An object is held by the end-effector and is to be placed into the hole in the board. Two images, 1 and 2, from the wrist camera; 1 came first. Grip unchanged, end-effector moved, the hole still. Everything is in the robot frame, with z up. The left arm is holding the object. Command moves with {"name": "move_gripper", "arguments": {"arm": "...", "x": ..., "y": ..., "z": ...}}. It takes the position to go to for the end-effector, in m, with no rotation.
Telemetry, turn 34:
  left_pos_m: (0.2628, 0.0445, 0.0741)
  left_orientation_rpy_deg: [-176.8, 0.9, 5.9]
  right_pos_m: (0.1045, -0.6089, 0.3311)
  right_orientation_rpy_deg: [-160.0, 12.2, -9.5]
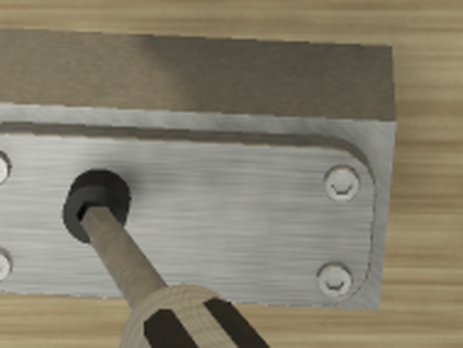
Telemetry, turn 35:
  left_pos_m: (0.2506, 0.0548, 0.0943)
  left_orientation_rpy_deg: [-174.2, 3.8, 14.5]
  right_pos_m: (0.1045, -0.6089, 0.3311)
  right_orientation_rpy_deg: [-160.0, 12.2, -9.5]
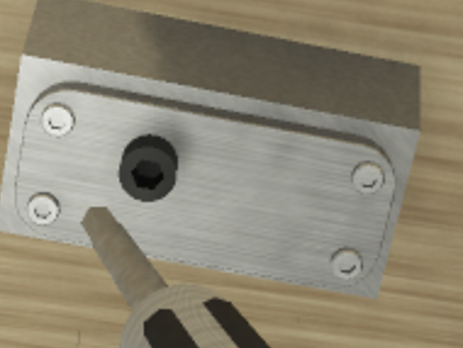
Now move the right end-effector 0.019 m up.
{"name": "move_gripper", "arguments": {"arm": "right", "x": 0.1045, "y": -0.6089, "z": 0.3501}}
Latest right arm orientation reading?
[-160.0, 12.2, -9.5]
